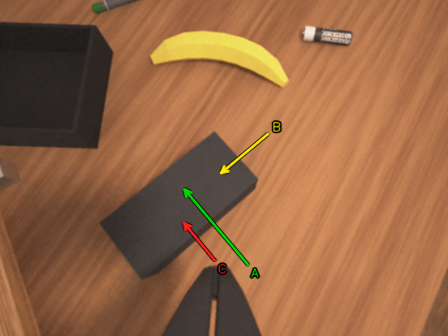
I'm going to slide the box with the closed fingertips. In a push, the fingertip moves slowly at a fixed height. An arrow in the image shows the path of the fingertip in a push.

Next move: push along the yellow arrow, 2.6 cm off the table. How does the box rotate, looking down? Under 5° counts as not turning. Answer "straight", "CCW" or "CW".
straight
